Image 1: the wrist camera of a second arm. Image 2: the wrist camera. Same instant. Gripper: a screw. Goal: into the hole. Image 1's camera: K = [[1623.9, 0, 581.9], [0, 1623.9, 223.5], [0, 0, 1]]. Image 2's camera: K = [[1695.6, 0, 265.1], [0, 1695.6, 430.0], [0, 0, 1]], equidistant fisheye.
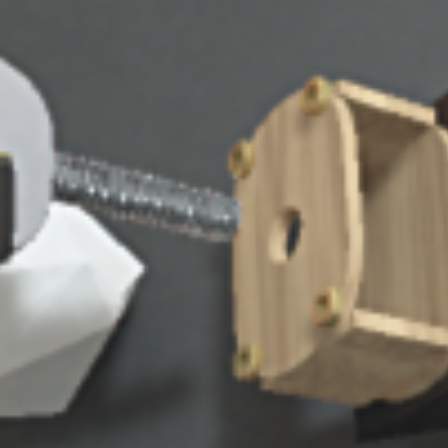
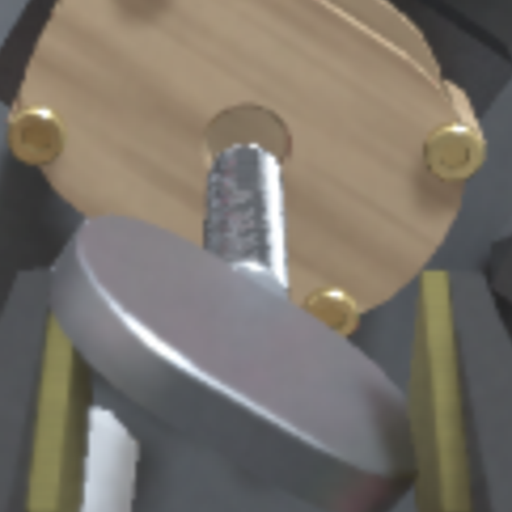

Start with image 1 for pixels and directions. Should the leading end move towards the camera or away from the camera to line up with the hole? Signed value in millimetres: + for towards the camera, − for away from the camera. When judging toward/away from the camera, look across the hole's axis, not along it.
0.1

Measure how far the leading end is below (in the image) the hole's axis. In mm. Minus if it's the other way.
-0.1
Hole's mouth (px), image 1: (285, 234)
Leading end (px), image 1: (230, 220)
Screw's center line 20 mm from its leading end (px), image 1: (118, 192)
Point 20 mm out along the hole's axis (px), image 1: (177, 207)
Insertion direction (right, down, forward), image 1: [0.75, 0.22, 0.63]
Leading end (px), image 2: (244, 178)
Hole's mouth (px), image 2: (246, 147)
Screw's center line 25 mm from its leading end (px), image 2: (244, 272)
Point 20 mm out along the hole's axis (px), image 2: (245, 212)
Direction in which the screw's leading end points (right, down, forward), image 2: [-0.01, -0.47, 0.88]
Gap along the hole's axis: 10.3 mm
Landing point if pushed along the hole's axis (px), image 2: (245, 147)
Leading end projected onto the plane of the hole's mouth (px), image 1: (284, 234)
